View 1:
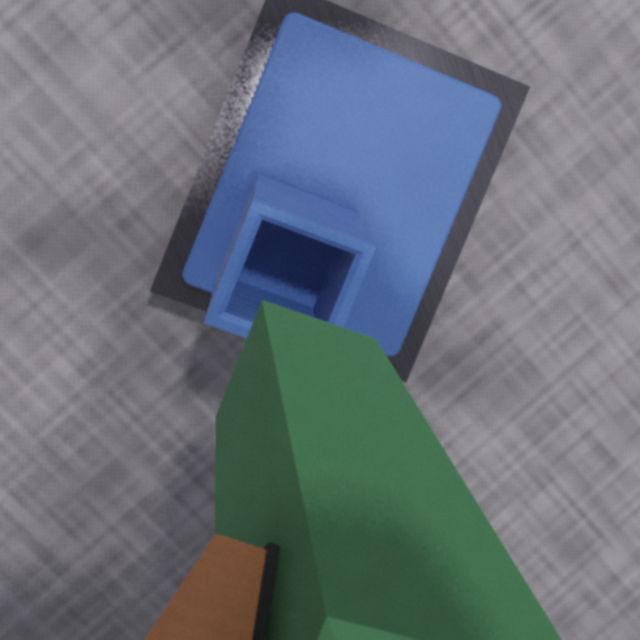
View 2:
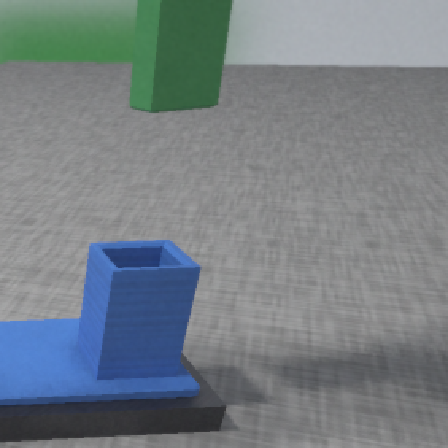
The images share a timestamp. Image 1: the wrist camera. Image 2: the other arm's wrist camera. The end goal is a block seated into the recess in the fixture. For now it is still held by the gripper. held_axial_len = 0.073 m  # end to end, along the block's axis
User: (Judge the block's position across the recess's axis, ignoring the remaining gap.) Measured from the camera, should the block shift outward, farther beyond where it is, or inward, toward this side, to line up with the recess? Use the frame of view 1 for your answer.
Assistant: Inward

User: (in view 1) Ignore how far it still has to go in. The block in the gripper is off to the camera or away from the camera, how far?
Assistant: Away from the camera, 1.6 mm.

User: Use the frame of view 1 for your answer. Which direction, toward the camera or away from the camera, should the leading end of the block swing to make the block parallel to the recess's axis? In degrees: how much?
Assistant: toward, 1°

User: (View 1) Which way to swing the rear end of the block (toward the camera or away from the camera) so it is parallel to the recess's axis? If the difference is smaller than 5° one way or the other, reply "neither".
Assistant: neither

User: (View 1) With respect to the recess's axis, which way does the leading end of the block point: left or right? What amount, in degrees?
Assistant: left, 5°

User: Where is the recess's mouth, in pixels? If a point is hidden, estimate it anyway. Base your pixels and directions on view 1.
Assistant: [290, 284]

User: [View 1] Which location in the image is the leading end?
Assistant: [296, 375]

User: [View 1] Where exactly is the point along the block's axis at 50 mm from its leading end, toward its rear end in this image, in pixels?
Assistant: [349, 573]

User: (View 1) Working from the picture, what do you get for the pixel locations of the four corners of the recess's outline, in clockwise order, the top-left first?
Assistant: [261, 220], [356, 256], [318, 347], [224, 314]

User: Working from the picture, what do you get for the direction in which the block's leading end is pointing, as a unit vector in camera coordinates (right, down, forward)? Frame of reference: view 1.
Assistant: [-0.18, -0.07, 0.98]

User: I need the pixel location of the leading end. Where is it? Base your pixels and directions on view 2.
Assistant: [171, 108]

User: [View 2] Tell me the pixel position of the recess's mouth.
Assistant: [142, 254]

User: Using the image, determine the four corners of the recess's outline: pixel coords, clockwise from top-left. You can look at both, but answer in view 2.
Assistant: [101, 245], [163, 242], [187, 263], [120, 266]

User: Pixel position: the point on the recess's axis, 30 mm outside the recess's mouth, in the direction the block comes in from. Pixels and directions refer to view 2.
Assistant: [158, 161]

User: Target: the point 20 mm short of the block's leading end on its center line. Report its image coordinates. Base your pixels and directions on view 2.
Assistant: [179, 31]

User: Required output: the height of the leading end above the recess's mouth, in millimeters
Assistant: 45.3 mm

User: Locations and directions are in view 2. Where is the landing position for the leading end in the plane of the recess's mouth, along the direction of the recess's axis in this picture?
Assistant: [145, 253]

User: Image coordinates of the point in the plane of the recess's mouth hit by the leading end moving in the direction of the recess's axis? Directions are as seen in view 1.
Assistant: [291, 291]
